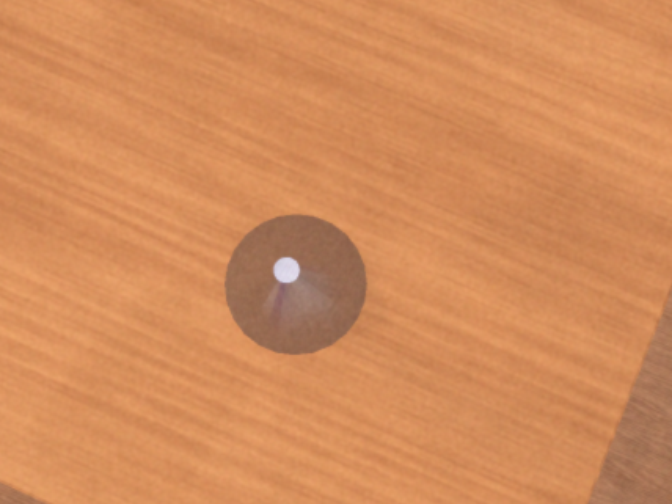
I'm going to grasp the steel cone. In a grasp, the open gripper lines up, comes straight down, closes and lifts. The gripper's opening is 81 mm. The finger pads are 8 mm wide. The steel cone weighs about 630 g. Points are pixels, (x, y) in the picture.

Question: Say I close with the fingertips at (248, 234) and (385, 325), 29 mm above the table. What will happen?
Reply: It slips out of the fingers as they lift.
